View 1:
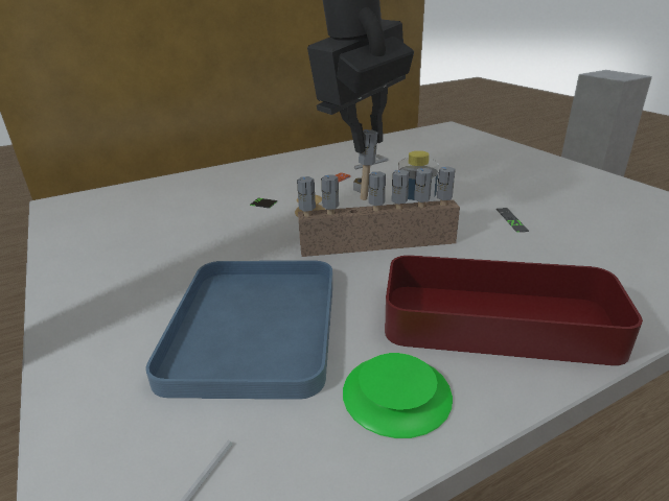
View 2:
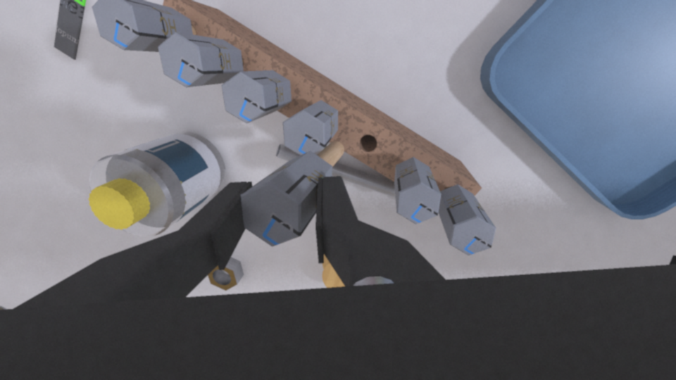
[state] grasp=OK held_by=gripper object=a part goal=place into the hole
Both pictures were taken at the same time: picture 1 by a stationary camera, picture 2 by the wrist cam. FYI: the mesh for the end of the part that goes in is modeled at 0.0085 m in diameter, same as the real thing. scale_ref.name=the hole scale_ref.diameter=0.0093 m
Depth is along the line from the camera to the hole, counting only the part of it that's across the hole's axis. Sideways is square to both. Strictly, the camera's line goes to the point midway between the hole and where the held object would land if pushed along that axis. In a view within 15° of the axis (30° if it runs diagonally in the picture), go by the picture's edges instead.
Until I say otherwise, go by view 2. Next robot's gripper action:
Tilt the part's tail end 4 degrees right, pivoting on its tip. Shift the part 14.1 mm right and 6.4 mm toward the camera. Then slide it straight in.

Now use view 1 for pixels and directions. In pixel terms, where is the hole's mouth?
[353, 211]

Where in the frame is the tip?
[363, 198]

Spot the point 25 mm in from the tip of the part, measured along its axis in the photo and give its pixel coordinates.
[365, 178]

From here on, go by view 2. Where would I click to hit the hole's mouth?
[368, 143]

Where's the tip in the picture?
[335, 149]

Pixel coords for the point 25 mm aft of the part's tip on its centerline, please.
[322, 162]

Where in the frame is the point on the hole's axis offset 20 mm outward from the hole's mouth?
[365, 154]

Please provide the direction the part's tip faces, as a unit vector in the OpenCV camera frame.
[0.21, -0.35, 0.91]

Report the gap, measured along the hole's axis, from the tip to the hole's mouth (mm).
10.7

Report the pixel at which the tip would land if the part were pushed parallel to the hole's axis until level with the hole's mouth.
[339, 144]

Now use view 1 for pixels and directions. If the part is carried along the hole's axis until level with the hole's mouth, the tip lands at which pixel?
[363, 207]

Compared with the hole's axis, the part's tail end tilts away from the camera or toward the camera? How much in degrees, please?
0 degrees
